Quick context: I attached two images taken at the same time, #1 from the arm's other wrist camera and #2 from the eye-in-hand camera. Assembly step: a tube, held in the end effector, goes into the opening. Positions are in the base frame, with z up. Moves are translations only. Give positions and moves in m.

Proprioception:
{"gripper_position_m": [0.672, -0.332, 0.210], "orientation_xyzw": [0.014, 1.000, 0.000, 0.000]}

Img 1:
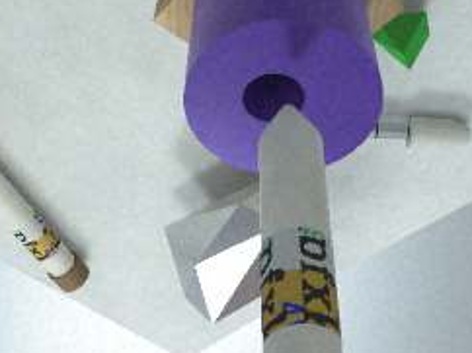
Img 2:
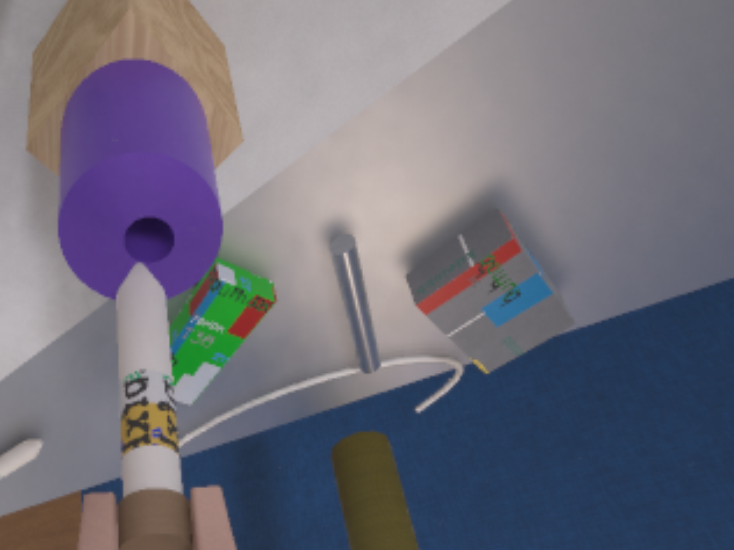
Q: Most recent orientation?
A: [0.014, 1.000, 0.000, 0.000]
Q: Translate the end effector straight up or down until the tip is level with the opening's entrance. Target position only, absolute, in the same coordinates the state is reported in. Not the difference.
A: [0.672, -0.332, 0.202]
